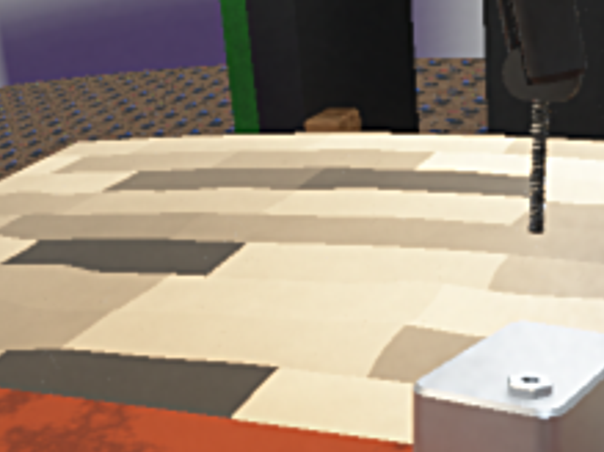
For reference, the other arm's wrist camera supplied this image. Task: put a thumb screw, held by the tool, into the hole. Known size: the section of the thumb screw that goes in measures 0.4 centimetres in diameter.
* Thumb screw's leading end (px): (535, 232)
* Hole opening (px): (530, 379)
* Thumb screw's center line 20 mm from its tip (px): (539, 143)
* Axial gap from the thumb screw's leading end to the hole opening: 35 mm
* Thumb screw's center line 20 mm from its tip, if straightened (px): (539, 143)
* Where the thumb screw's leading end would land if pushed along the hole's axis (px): (529, 379)
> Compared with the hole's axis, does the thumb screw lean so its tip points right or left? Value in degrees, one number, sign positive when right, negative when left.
+0.1
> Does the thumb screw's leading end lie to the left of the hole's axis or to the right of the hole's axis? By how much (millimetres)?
0 mm
